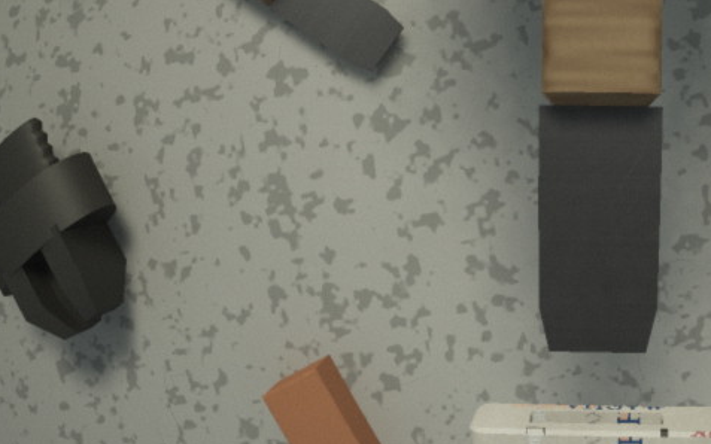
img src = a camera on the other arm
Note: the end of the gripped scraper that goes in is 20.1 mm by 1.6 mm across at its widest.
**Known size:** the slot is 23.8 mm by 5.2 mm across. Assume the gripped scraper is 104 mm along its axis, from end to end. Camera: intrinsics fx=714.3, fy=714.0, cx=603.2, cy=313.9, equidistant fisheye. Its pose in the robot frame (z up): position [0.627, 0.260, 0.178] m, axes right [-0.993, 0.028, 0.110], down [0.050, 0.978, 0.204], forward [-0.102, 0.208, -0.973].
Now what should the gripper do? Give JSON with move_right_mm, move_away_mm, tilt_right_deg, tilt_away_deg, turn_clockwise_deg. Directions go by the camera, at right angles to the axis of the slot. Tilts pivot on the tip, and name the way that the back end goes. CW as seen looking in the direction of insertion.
{"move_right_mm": 0.0, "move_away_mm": 0.0, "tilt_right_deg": 0, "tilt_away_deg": 0, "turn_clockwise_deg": 0}
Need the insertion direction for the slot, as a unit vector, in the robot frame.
[0.04, 1.00, -0.06]
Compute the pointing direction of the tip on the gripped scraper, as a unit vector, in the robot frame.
[0.04, 1.00, -0.06]
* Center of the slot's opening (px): (596, 417)
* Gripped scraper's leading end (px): (597, 351)
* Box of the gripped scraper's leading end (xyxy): [549, 350, 645, 353]
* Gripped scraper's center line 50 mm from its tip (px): (601, 57)
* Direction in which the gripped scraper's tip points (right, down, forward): [-0.02, 0.96, 0.27]
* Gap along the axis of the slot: 12.5 mm
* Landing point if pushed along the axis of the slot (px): (596, 417)
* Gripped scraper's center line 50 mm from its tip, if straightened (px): (601, 57)
